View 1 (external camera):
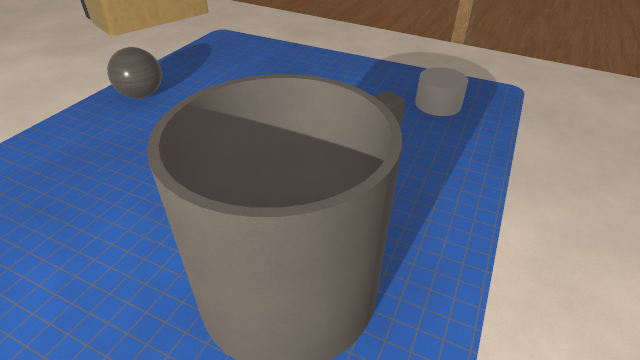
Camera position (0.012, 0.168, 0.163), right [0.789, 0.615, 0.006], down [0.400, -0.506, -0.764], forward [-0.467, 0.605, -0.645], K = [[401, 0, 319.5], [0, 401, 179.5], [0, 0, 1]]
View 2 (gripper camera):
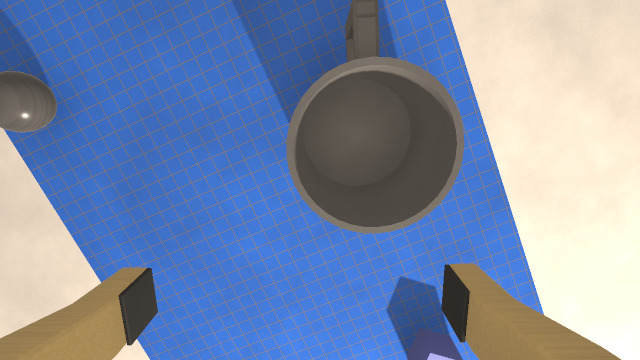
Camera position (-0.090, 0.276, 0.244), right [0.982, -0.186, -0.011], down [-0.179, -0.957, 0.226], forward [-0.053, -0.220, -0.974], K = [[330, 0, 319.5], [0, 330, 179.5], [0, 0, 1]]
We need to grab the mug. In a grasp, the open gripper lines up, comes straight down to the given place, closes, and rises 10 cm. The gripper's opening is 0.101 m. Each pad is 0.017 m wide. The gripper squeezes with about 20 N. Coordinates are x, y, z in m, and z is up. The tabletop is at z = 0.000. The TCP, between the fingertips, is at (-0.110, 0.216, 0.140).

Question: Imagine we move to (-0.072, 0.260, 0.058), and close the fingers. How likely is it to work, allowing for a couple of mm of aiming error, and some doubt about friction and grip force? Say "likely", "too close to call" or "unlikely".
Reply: likely

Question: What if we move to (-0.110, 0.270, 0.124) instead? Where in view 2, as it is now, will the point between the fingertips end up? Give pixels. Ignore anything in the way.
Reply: (271, 129)

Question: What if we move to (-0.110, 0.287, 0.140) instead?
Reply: (250, 79)

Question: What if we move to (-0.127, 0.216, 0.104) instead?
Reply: (267, 252)

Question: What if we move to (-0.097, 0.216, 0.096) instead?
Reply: (331, 233)
